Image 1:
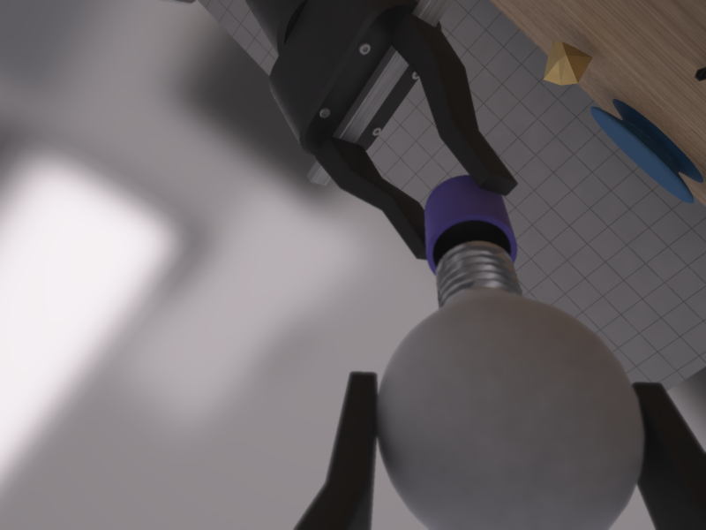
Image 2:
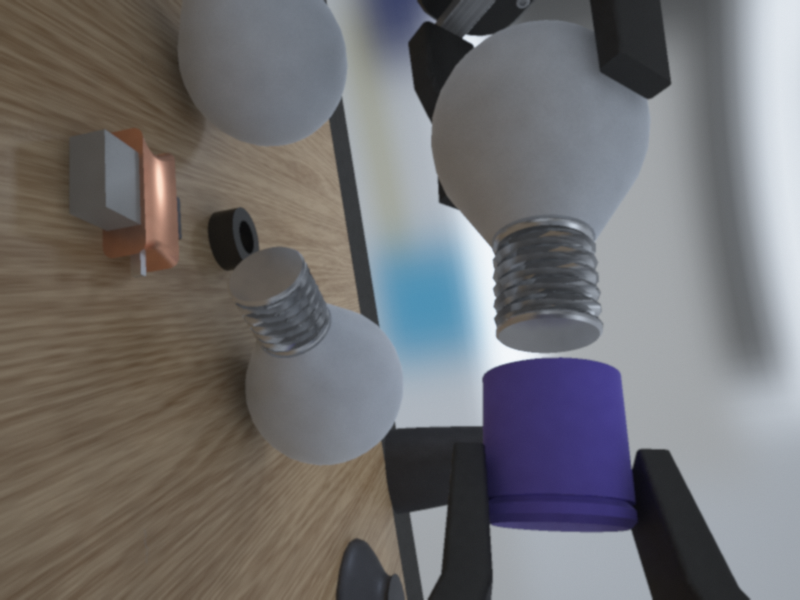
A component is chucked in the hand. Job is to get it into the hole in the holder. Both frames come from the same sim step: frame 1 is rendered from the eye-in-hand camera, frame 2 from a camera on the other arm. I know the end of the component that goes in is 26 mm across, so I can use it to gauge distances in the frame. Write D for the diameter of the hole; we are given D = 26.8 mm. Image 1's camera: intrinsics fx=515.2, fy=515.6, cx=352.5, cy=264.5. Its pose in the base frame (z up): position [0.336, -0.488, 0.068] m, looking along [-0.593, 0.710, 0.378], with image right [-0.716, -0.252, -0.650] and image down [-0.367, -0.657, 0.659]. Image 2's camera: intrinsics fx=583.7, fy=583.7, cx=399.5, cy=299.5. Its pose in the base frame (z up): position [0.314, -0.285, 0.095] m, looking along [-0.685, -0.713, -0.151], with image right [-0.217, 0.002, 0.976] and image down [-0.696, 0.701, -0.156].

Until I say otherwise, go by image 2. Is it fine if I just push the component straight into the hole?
Yes. It's lined up and straight, so guide it straight in.
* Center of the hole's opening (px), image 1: (471, 253)
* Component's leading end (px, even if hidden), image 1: (474, 272)
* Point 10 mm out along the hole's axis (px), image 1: (474, 270)
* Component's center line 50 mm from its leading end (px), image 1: (494, 387)
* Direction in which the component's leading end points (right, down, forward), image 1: [0.09, -0.57, 0.82]
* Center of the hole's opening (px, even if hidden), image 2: (549, 379)
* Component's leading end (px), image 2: (548, 336)
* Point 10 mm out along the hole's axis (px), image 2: (547, 338)
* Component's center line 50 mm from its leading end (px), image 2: (537, 166)
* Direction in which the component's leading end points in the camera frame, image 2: [-0.05, 0.91, -0.41]
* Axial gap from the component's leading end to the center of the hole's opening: 11 mm
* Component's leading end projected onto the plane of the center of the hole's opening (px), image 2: (550, 379)
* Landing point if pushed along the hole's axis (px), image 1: (471, 254)
